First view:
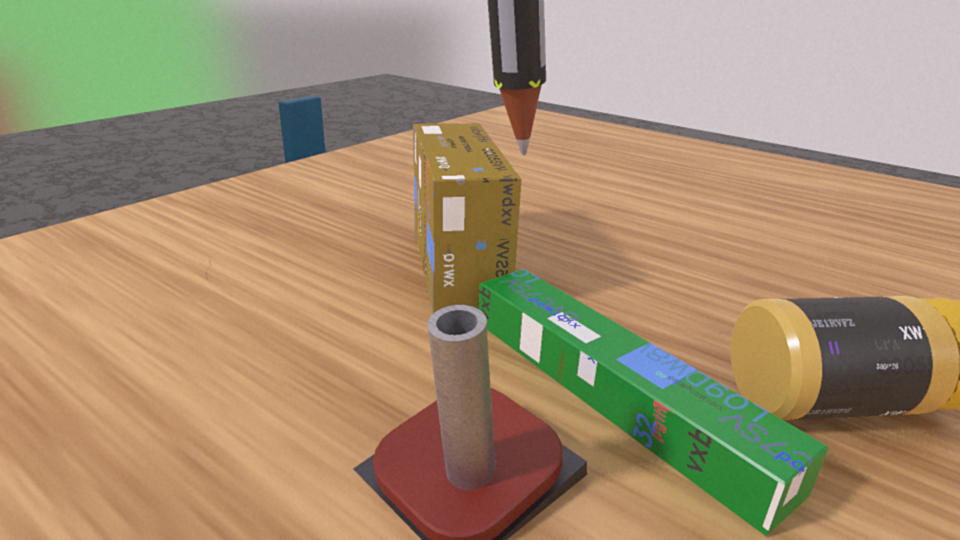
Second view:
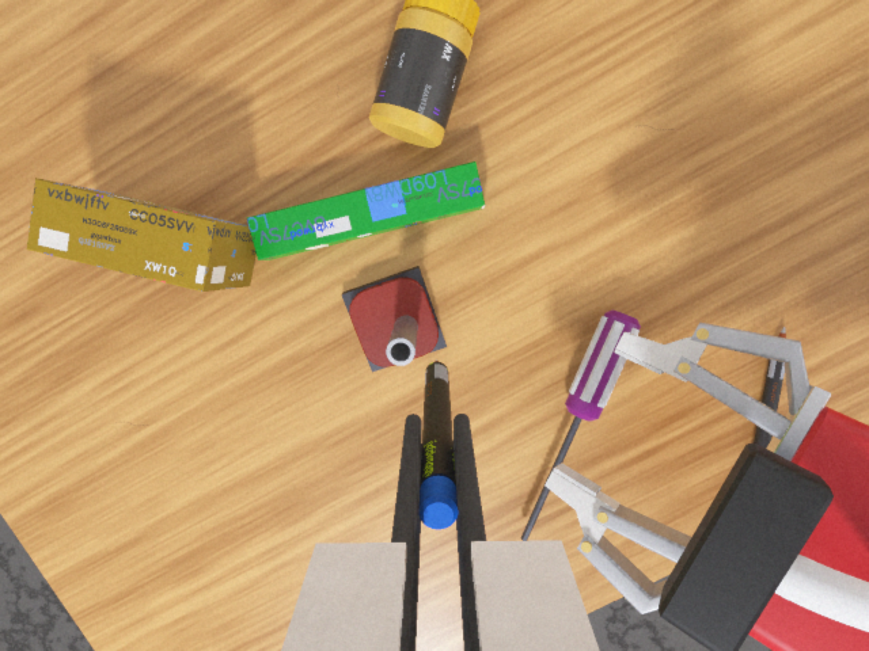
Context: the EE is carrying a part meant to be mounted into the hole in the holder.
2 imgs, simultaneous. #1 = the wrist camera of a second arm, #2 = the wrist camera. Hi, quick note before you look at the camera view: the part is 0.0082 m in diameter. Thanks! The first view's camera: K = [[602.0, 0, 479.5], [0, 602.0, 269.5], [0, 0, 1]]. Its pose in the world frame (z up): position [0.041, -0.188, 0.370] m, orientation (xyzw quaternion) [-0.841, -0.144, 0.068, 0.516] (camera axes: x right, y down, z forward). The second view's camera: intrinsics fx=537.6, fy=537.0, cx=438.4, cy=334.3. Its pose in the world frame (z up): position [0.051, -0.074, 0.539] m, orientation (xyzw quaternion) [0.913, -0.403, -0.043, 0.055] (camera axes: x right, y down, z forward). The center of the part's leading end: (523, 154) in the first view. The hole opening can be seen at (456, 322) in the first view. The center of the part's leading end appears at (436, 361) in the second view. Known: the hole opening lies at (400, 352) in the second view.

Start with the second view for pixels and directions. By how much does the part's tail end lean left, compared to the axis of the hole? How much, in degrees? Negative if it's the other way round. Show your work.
Leading end at (436, 361)
50 mm back along its center line: (437, 419)
If it were straight, that would be at (437, 413)
The difference has a component of 0.8 px right
At about 3.5 px/mm, that's 0.8 / 3.5 = 0.2 mm
Its tail end leans asin(0.2 / 50) = 0° that way
Answer: 0

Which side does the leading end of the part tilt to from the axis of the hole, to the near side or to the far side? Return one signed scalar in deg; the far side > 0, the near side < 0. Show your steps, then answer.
If it were straight, the part would be seen about 17° from end-on
It's seen about 19° from end-on
Its tail end leans 19 - 17 = 2° to the far side, so its leading end points to the near side
Answer: -2

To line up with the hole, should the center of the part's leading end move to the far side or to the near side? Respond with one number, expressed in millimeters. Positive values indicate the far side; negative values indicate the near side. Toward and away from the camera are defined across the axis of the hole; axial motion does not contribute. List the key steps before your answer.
The second view: leading end at (436, 361), hole at (400, 352)
The first view: leading end at (523, 154), hole at (456, 322)
Let g be the gap along the axis, d the offset away from the second view's camera, and s the offset to the right in the second view
s ≈ 15.2 mm
In the second view it looks 0.5 mm out along the axis: 0.29 g + 0.95 d - 0.1 s = 0.5
In the first view it looks 26.5 mm out along the axis: 0.8 g - 0.13 d - 0.59 s = 26.5
Solving: g = 42.6 mm, d = -10.9 mm
Answer: 10.9

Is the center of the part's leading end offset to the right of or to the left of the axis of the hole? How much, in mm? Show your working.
Leading end at (436, 361), hole at (400, 352)
Gap along the axis ≈ 42.5 mm
Pushed straight in, it lands at (436, 333)
Its miss has a component of 33.5 px right
Scale that way ≈ 2.21 px/mm
Offset = 33.5 / 2.21 = 15.2 mm
Answer: Right, 15.2 mm
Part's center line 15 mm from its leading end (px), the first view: (518, 62)
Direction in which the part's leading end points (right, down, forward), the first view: [0.09, 0.84, 0.54]
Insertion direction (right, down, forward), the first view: [0.06, 0.85, 0.53]
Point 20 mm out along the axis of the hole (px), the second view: (397, 365)
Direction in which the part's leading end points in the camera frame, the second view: [-0.01, -0.29, 0.96]
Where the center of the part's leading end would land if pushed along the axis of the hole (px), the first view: (527, 352)

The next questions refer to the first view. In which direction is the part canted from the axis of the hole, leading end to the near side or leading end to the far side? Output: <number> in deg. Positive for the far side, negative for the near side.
1
